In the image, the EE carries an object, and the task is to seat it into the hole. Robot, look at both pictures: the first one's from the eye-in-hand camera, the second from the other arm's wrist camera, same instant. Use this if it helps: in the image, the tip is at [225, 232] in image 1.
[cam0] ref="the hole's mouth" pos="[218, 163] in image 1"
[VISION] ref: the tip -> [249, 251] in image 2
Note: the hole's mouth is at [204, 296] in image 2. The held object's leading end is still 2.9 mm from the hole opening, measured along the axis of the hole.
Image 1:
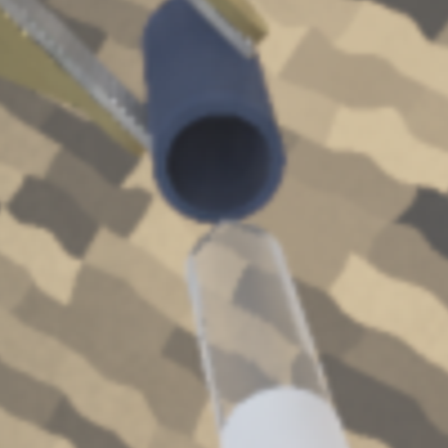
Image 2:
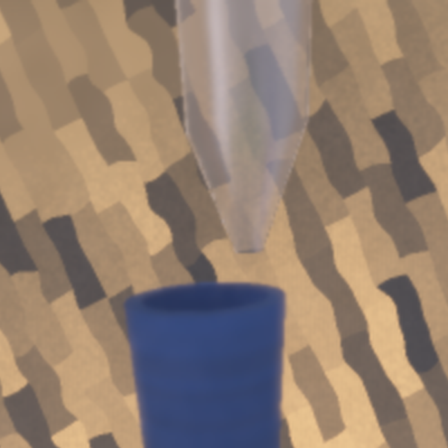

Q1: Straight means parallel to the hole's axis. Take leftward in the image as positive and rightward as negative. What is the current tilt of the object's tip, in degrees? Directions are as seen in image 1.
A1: 2°
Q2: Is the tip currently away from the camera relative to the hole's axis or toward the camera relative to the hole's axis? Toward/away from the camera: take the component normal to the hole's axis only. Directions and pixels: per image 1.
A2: Away
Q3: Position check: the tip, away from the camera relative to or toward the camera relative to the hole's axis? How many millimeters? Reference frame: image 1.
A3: Away, 7.3 mm
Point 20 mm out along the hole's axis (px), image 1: [231, 235]
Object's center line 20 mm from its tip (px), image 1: [246, 310]
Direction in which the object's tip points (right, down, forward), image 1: [-0.04, -0.47, 0.88]
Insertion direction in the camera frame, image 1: [0.00, -0.47, 0.88]
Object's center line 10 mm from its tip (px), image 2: [246, 124]
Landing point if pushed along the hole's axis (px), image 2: [249, 283]
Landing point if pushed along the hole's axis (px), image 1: [223, 222]
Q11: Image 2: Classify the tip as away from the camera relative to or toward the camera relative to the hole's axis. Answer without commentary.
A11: Away
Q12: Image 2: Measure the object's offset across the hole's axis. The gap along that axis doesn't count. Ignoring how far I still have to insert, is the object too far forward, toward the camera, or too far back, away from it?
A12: It's too far back.
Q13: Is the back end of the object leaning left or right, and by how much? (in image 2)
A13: Left, 2°
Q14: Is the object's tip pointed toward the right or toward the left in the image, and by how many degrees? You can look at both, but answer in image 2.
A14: Toward the right, 2°
